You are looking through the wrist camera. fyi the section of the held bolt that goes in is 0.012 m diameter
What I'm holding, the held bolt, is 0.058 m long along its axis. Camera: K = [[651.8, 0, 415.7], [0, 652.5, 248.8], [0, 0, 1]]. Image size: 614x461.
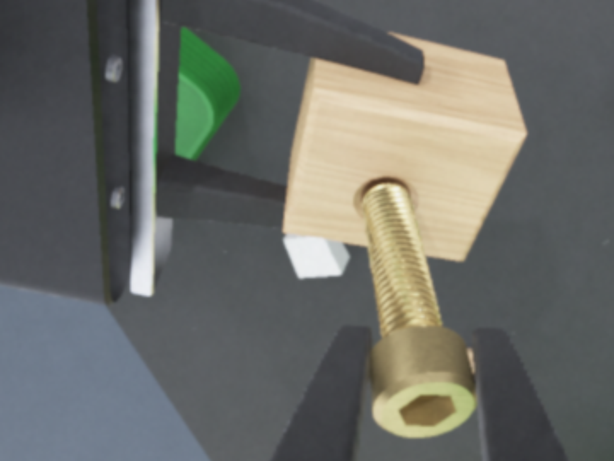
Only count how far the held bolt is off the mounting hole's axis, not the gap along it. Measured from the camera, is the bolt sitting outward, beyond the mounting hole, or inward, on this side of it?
Inward
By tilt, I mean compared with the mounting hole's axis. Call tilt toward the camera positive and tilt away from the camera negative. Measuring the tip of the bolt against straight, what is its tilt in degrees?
-3.0°
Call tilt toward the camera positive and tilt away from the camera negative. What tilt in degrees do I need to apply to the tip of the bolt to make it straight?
+3.0°
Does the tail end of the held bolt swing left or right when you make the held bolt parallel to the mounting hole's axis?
left
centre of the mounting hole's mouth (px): [386, 201]
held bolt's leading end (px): [386, 202]
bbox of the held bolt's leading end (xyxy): [362, 183, 410, 221]
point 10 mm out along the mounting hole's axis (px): [387, 230]
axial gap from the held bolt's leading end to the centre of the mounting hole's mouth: 2.1 mm
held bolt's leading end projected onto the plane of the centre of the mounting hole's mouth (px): [386, 196]
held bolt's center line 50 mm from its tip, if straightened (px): [396, 385]
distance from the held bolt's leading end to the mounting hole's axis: 1.5 mm
